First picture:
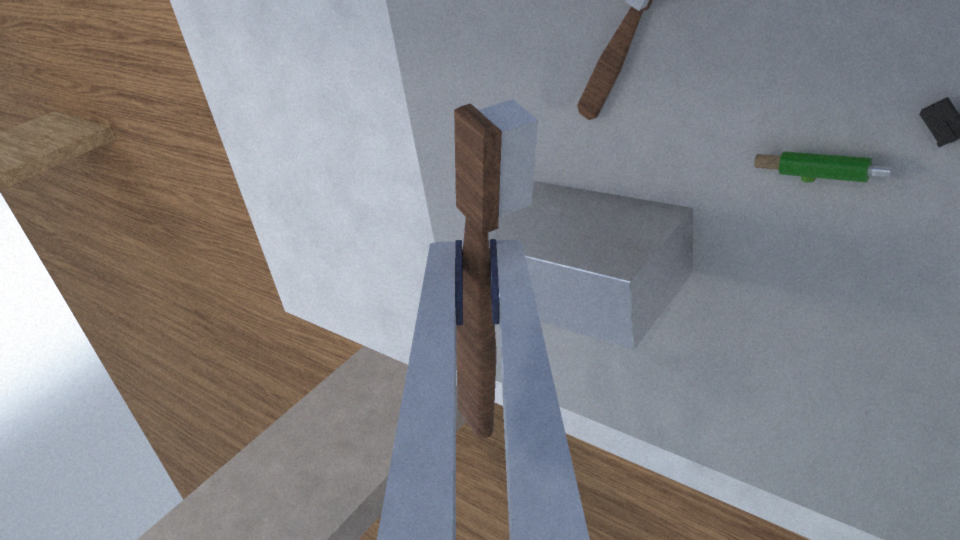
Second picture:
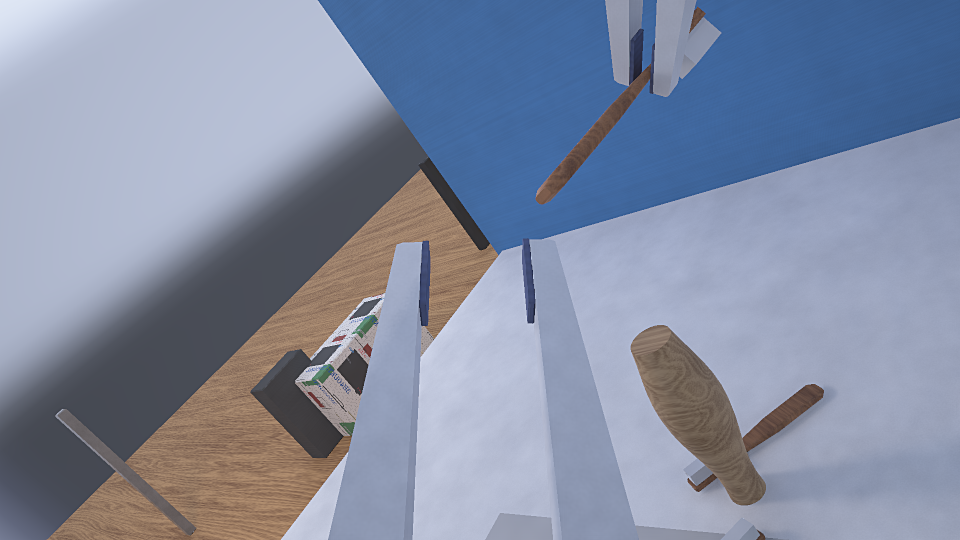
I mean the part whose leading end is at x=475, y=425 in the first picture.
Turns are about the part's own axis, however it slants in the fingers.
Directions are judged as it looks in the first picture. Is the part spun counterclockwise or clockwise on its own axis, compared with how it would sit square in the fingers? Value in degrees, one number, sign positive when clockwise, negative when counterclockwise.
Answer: -30

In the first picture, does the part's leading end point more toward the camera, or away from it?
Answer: Away

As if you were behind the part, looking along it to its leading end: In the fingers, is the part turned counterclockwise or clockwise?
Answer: Counterclockwise

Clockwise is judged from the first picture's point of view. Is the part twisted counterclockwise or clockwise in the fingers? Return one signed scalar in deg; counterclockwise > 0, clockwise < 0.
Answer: 30

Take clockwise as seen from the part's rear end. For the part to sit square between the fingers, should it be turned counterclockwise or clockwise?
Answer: Clockwise
